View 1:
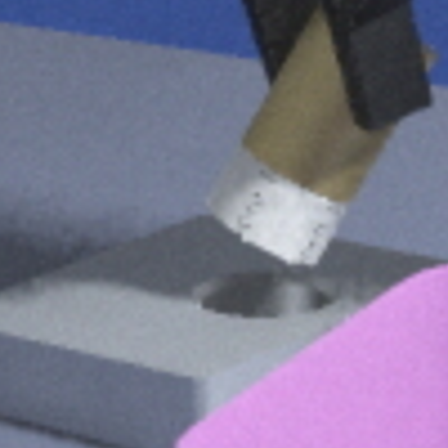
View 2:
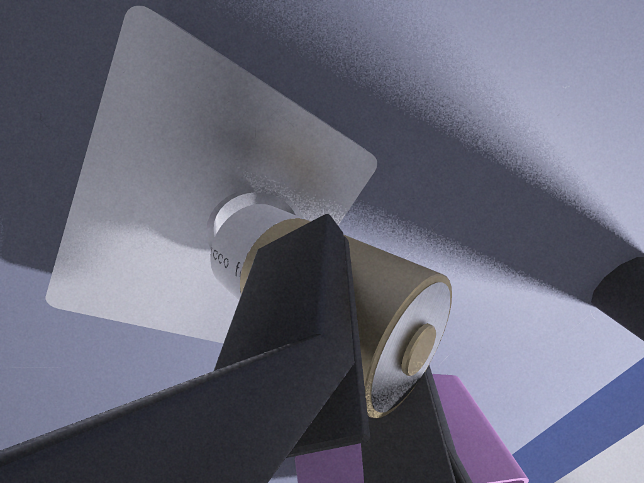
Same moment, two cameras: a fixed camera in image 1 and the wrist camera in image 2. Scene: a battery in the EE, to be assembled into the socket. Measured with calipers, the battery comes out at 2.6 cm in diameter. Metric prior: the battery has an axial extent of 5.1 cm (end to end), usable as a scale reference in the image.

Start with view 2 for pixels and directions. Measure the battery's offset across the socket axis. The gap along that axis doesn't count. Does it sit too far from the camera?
No.
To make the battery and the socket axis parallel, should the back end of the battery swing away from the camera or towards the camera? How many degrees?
Away, 7.1°
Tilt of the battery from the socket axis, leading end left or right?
Left
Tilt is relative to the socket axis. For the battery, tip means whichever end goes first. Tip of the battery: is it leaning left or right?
Left.
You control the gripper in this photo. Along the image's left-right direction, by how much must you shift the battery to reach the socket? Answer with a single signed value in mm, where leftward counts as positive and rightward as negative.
-1.1 mm
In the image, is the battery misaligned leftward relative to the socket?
Yes
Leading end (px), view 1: [260, 233]
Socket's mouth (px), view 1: [265, 293]
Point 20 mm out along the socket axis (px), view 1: [263, 200]
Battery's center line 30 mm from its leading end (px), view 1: [332, 108]
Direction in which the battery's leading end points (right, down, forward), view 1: [-0.47, 0.85, 0.26]
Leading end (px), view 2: [255, 249]
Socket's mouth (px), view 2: [257, 234]
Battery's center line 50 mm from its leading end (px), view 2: [415, 347]
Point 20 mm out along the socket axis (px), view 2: [261, 272]
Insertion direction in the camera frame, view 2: [-0.22, -0.51, 0.83]
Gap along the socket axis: 12.4 mm
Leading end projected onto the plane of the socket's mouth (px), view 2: [253, 228]
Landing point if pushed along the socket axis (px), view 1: [261, 290]
